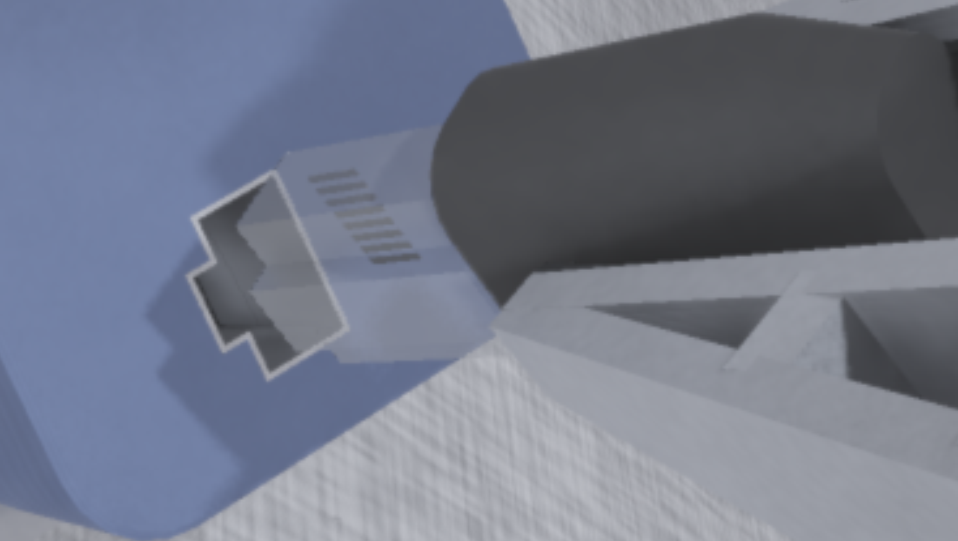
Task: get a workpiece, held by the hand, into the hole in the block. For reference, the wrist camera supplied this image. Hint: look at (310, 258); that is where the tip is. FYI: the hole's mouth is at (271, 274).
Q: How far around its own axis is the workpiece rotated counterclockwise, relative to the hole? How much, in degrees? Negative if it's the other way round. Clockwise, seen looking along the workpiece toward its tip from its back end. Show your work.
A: Across its tip, its midline runs from (257, 189) to (361, 325)
Matched to the hole, that would run from (273, 173) to (346, 342)
So it's rolled about 18° counterclockwise
Answer: 18

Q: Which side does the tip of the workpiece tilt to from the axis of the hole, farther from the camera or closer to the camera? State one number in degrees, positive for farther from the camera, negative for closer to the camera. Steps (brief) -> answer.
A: If it were straight, the workpiece would be seen about 36° from end-on
It's seen about 49° from end-on
Its back end leans 49 - 36 = 13° farther from the camera, so its tip points closer to the camera
Answer: -13

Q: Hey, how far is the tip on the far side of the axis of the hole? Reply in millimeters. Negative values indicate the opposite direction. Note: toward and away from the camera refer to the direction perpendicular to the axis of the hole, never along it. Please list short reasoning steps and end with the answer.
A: Tip at (310, 258), hole at (271, 274)
Gap along the axis ≈ 12.1 mm
Pushed straight in, it lands at (198, 262)
Its miss has a component of 72.0 px closer to the camera
Scale that way ≈ 12.73 px/mm
Offset = 72.0 / 12.73 = 5.7 mm
Answer: -5.7

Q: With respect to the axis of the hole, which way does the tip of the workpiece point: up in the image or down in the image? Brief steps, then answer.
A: Tip at (310, 258)
30 mm back along its center line: (837, 199)
If it were straight, that would be at (738, 241)
The difference has a component of 40.4 px up in the image
At about 22.38 px/mm, that's 40.4 / 22.38 = 1.8 mm
Its back end leans asin(1.8 / 30) = 3° that way, so its tip points down in the image
Answer: down
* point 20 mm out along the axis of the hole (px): (481, 269)
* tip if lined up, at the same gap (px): (389, 271)
